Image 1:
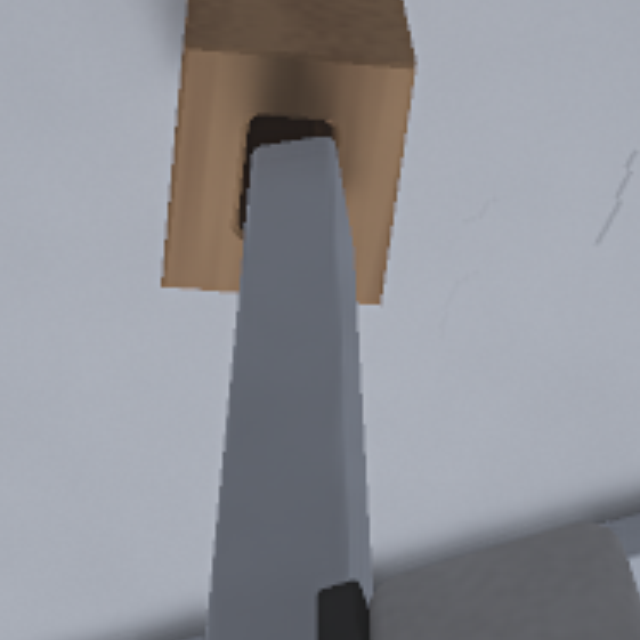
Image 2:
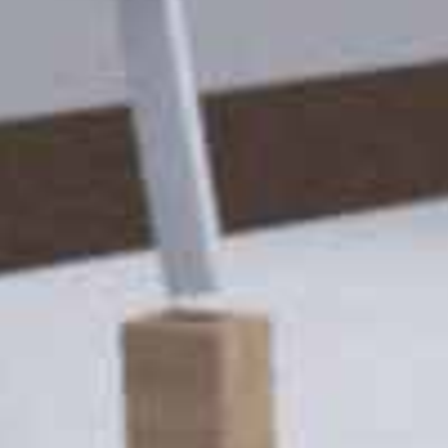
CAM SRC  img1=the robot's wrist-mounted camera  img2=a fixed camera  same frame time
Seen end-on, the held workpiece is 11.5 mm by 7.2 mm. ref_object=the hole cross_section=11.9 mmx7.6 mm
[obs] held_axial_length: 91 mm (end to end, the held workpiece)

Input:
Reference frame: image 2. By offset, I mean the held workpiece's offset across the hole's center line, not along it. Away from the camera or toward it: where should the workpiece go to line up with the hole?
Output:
Toward it

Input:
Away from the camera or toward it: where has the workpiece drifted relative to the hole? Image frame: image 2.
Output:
Away from it

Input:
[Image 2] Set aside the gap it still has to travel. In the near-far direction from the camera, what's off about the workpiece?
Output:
It's too far from the camera.

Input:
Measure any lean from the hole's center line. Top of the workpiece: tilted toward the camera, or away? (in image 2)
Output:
Away

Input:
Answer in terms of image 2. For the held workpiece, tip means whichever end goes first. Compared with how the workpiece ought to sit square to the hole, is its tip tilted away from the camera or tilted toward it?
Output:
Toward it

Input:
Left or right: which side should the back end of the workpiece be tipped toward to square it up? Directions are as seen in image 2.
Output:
Right
